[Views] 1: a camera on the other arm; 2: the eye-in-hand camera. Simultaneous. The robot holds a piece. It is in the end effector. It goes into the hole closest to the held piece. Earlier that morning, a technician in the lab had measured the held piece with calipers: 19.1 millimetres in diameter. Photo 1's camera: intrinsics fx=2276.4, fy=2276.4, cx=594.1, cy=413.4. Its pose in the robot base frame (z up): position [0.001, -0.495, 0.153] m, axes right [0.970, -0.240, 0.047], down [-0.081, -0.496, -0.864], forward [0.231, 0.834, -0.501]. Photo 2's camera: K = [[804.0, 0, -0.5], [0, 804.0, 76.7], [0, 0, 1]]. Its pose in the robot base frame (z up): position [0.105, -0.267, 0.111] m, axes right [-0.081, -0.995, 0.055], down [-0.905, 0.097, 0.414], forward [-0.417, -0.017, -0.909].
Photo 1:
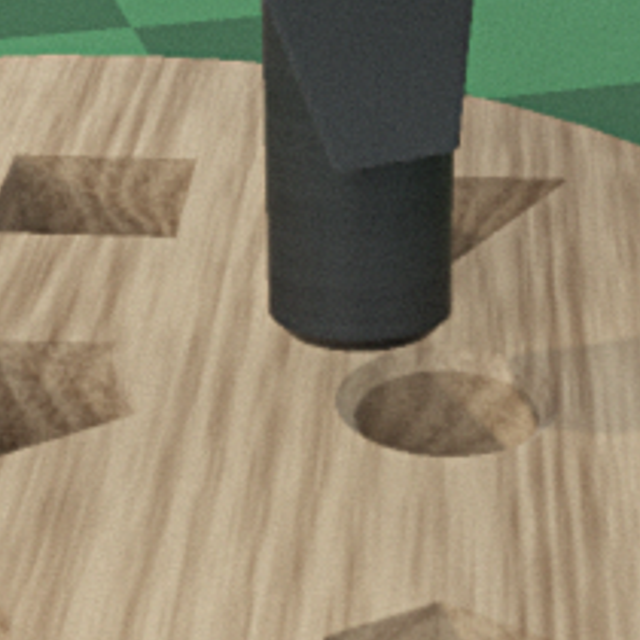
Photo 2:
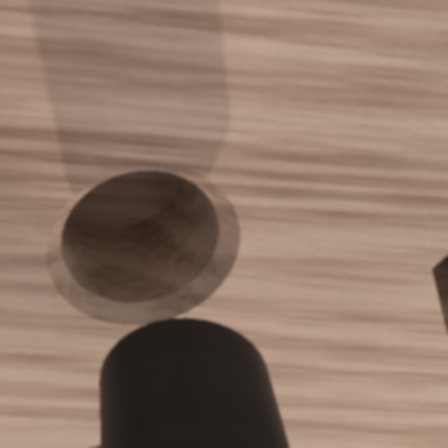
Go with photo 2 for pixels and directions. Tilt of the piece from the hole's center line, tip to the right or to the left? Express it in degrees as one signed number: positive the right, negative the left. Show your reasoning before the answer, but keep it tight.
Tip at (181, 371)
10 mm back along its center line: (191, 441)
If it were straight, that would be at (206, 442)
The difference has a component of 13.1 px to the left
At about 9.56 px/mm, that's 13.1 / 9.56 = 1.4 mm
Its tail end leans asin(1.4 / 10) = 8° that way, so its tip points to the right
So: 8
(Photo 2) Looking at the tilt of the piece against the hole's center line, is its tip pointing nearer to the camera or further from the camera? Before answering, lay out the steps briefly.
If it were straight, the piece would be seen about 47° from end-on
It's seen about 44° from end-on
Its tail end leans 47 - 44 = 3° nearer to the camera, so its tip points further from the camera
So: further
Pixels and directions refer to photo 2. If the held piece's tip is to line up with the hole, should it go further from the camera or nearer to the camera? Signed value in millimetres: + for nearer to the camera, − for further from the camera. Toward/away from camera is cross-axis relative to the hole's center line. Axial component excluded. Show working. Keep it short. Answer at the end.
Photo 2: tip at (181, 371), hole at (143, 249)
Photo 1: tip at (360, 327), hole at (447, 399)
Let g be the gap along the axis, d the offset away from photo 2's camera, and s the offset to the right in photo 2
s ≈ -0.6 mm
In photo 2 it looks 14.4 mm out along the axis: 0.62 g + 0.78 d = 14.4
In photo 1 it looks 7.4 mm out along the axis: 0.87 g - 0.22 d - 0.45 s = 7.4
Solving: g = 10.7 mm, d = 9.9 mm
So: 9.9
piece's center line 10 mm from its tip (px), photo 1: (359, 235)
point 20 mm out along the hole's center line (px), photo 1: (449, 232)
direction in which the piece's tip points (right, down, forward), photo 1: [-0.03, 0.93, 0.37]
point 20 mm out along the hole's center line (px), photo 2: (186, 369)
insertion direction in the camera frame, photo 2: [-0.06, -0.41, 0.91]
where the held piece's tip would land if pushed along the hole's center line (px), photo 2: (159, 308)
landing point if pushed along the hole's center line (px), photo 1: (361, 416)
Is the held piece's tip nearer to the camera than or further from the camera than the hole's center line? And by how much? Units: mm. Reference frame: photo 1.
nearer, 3.7 mm
